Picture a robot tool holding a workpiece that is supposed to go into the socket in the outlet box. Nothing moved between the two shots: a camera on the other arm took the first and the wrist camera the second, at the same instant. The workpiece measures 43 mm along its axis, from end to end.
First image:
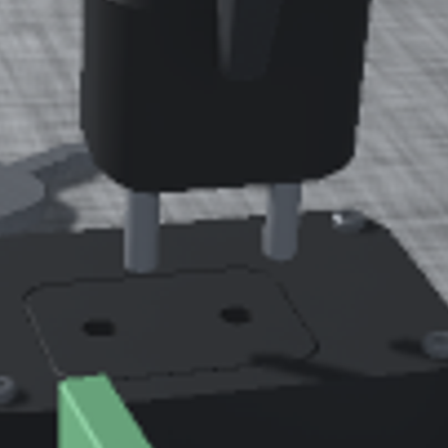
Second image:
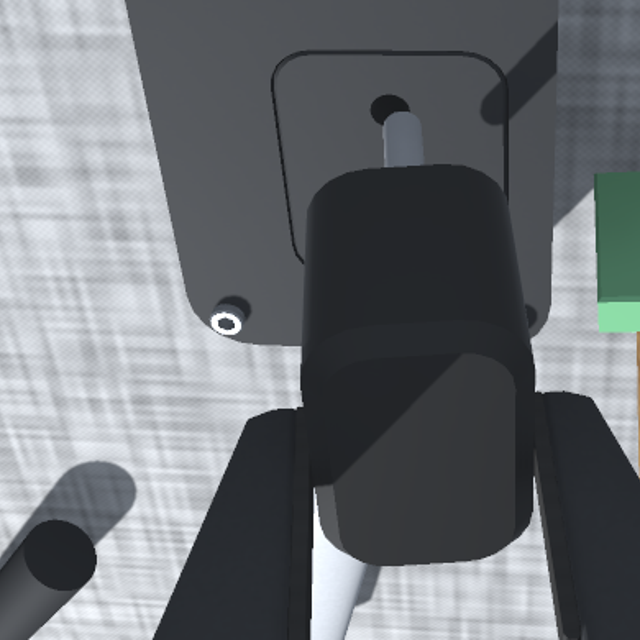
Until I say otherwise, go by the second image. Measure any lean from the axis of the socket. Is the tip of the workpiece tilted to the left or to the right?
The tip is tilted to the left.

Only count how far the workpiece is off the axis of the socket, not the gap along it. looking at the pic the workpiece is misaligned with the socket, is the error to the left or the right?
to the right

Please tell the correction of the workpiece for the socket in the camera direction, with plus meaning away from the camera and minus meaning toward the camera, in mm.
+5 mm

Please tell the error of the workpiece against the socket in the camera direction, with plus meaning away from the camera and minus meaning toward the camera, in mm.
-5 mm

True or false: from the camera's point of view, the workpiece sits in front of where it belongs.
True
